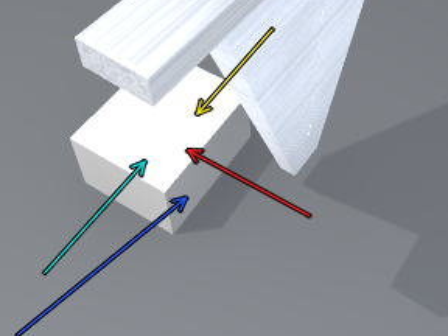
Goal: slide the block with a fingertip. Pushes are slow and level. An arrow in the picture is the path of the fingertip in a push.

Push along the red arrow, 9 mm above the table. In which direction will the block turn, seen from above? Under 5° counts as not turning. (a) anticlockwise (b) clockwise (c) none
c
